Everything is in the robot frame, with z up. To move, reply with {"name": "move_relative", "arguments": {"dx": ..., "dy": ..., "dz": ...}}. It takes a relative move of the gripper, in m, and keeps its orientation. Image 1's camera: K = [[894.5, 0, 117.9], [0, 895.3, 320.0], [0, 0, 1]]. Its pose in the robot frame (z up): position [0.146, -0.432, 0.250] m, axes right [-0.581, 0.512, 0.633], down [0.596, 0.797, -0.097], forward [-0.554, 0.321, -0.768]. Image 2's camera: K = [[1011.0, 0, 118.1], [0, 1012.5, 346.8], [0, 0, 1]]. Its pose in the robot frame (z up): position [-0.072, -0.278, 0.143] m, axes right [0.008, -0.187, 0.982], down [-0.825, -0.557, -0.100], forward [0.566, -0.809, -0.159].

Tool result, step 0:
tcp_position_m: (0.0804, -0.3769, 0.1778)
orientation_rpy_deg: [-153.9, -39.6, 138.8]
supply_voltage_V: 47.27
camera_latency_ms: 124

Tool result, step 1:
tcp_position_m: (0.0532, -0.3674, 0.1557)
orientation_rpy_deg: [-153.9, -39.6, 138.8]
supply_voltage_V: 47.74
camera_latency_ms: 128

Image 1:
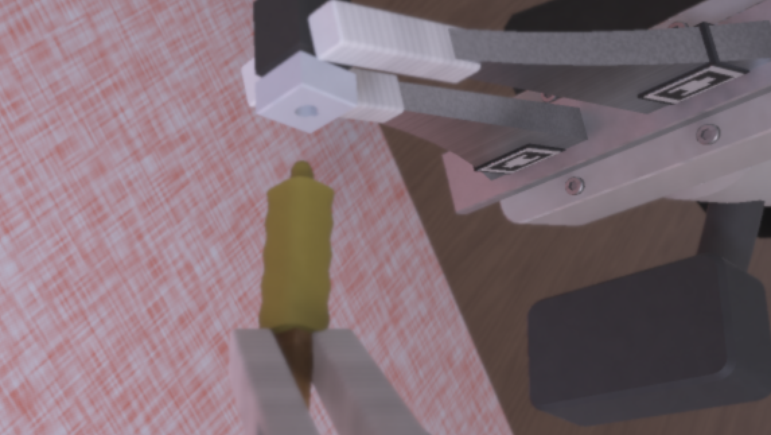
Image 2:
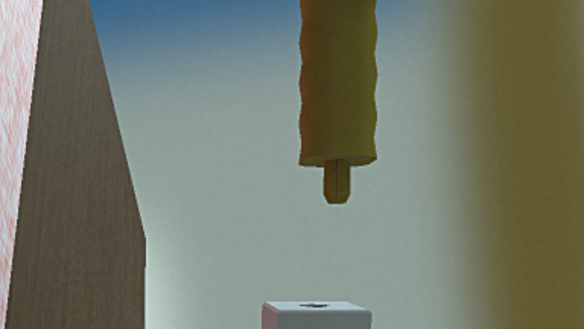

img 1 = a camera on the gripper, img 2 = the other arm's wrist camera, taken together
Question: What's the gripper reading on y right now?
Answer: -0.3674 m
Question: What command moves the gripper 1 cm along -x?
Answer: {"name": "move_relative", "arguments": {"dx": -0.0100, "dy": 0.0000, "dz": 0.0000}}
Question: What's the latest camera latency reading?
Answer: 128 ms
